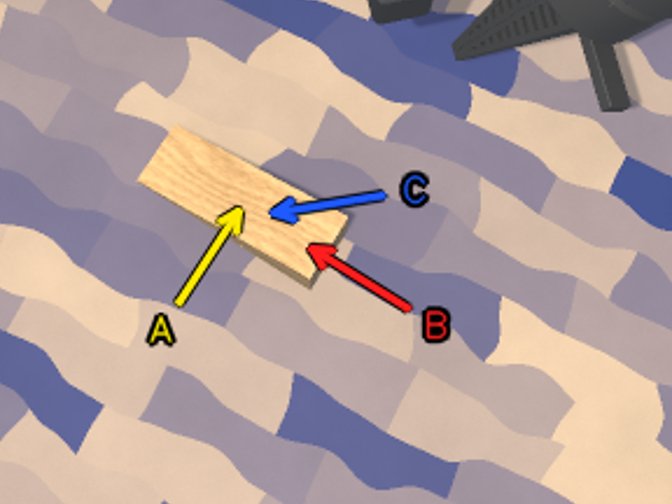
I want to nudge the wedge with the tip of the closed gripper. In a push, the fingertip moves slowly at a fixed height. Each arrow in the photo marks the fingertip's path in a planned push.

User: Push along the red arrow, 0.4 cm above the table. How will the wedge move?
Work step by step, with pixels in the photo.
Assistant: The push goes from (407, 308) to (311, 248).
In the photo, it goes mostly left.
The center of mass is at (264, 216).
The push's line passes through the center of mass.
Pushing left, through the center of mass, slides it with almost no turn.
Answer: It slides along with almost no turn.
